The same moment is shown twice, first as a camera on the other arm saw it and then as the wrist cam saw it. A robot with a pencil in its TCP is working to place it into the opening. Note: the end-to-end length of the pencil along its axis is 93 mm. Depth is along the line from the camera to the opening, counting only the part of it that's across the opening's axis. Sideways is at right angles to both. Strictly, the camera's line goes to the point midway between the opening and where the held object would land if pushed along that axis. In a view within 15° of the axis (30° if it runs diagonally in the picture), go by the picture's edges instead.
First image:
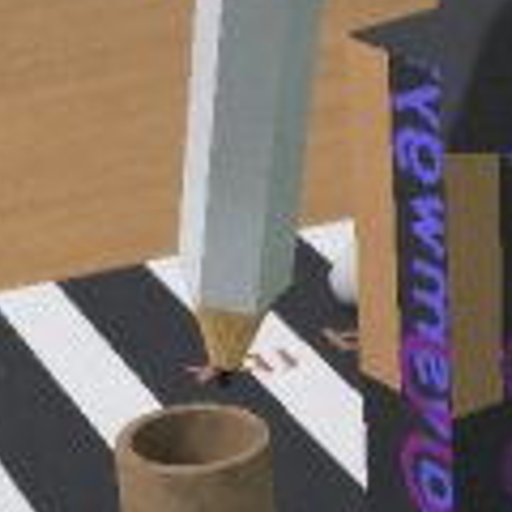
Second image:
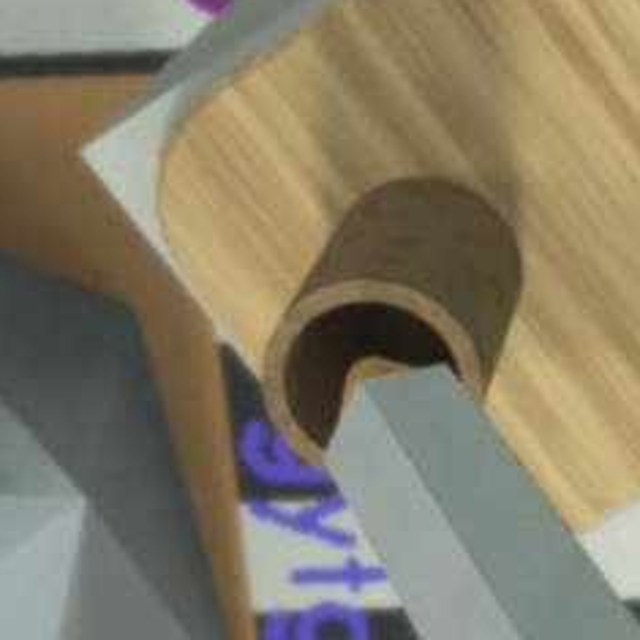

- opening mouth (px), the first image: [191, 437]
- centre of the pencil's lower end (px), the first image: [224, 384]
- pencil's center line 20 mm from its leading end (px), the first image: [238, 225]
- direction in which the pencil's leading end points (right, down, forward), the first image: [-0.04, 0.66, 0.75]
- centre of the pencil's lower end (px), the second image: [359, 362]
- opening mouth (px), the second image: [372, 384]
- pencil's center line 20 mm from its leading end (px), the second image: [434, 481]
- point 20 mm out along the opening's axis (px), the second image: [312, 512]
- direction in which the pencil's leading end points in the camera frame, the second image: [-0.39, -0.32, 0.86]
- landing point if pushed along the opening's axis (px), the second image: [373, 335]
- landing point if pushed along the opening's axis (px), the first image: [227, 431]
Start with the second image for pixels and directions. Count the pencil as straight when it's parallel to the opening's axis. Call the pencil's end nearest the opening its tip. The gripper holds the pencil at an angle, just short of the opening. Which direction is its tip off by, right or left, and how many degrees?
Left, 20 degrees
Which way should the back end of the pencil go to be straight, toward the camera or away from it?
Away from the camera, by 11°.
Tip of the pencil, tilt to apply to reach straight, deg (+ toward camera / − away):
11°
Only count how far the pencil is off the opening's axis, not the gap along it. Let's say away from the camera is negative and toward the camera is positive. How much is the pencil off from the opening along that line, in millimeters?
+3.2 mm
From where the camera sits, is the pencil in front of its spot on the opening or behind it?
in front
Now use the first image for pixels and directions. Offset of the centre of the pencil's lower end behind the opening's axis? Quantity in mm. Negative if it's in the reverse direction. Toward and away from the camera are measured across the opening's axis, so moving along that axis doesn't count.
0.7
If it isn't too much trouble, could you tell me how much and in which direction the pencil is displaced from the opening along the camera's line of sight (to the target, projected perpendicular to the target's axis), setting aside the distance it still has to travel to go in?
0.7 mm away from the camera
